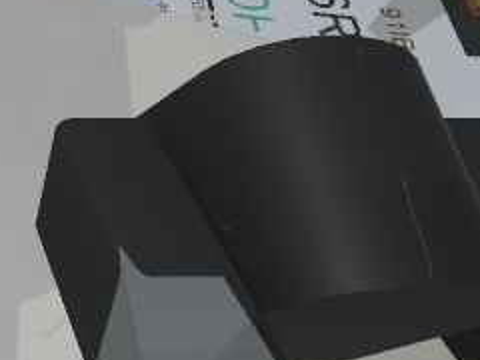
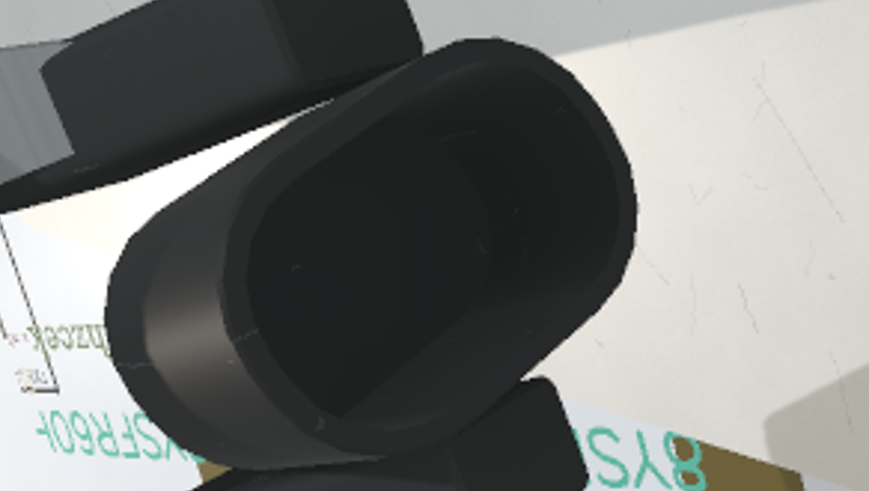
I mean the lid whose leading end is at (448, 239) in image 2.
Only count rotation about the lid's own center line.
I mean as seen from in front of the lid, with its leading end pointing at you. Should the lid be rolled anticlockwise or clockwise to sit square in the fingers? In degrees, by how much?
15 degrees clockwise

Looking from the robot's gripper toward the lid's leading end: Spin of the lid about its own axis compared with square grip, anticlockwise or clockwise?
clockwise

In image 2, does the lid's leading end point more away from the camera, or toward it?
toward
